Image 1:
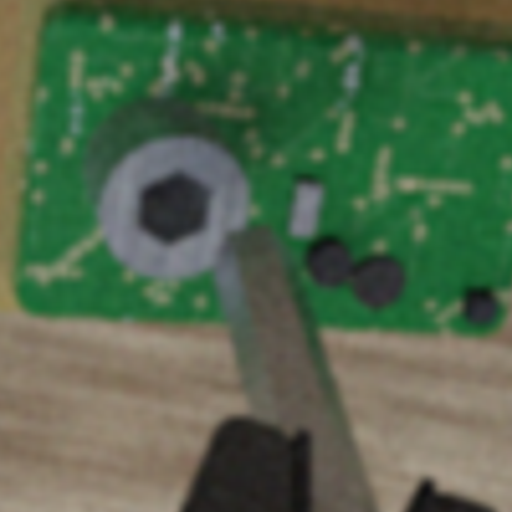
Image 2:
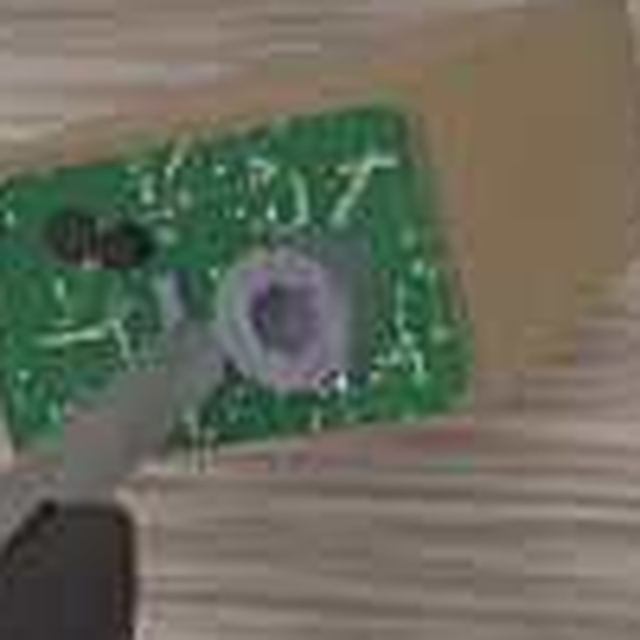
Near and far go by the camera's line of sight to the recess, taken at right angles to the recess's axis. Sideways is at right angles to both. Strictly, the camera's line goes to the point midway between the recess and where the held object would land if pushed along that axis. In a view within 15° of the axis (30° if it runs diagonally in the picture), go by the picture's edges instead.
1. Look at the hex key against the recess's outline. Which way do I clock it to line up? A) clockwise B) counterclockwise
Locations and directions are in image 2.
B
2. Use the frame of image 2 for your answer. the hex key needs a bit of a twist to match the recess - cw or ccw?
ccw
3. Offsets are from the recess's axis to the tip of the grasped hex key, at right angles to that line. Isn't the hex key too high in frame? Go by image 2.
No
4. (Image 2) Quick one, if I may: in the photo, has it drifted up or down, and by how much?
Down, 1.2 mm
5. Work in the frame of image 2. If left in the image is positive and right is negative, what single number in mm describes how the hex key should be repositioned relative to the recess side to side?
-6.2 mm
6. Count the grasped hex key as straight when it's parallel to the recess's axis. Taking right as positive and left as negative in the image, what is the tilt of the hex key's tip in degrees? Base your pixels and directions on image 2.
-8°
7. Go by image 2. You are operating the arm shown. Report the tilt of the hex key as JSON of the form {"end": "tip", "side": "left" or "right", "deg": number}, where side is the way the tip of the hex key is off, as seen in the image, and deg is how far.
{"end": "tip", "side": "left", "deg": 8}
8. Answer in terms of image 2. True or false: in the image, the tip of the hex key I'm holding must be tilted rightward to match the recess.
True
